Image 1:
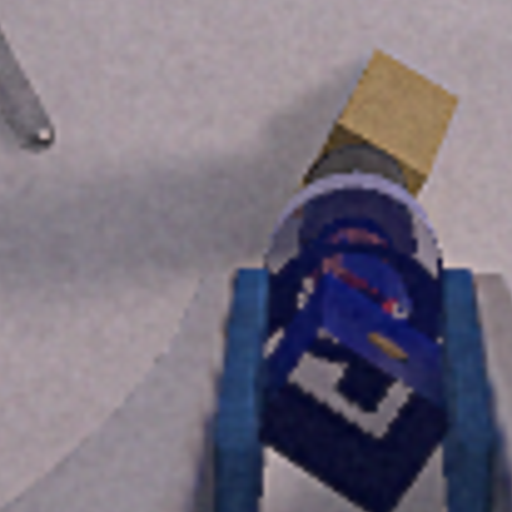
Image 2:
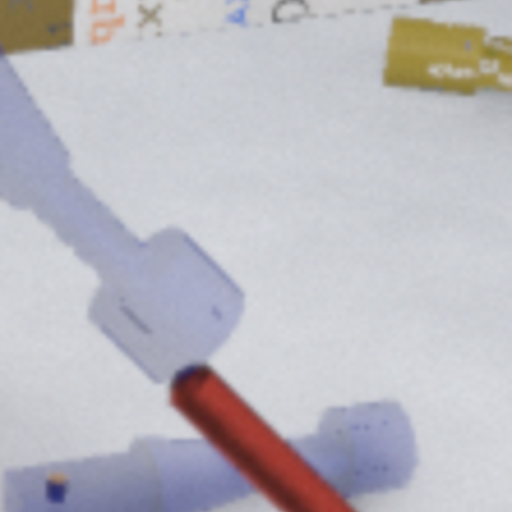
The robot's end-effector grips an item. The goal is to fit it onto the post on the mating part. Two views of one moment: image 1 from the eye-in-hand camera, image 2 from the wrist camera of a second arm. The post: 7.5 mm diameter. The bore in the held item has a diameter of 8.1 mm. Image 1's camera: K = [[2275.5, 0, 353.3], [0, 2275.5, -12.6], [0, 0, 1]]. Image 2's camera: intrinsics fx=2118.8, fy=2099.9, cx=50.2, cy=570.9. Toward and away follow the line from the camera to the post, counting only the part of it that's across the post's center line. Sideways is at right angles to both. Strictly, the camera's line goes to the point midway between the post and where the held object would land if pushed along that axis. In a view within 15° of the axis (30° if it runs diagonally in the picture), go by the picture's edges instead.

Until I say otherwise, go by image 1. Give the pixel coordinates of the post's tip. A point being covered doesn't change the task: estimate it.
(357, 309)
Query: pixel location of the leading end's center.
(353, 256)
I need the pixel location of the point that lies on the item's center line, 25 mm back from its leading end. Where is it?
(353, 300)
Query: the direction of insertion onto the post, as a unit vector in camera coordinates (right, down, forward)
[0.00, -0.03, 1.00]
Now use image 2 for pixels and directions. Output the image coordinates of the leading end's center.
(197, 336)
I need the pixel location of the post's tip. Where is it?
(181, 377)
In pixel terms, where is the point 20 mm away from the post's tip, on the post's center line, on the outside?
(77, 274)
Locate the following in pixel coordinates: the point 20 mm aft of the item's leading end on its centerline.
(93, 232)
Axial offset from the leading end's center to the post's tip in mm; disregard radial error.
2 mm
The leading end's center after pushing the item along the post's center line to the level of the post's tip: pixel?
(206, 345)
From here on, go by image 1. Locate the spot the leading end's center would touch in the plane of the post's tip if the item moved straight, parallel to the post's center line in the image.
(353, 254)
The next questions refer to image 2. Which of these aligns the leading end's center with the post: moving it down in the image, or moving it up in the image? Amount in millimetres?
5 mm down
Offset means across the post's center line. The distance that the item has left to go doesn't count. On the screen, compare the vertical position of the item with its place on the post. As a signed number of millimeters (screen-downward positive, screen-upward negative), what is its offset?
-5 mm
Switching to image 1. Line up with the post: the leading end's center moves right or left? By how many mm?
0 mm
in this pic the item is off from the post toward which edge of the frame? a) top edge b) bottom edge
a
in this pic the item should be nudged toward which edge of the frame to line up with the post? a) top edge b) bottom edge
b
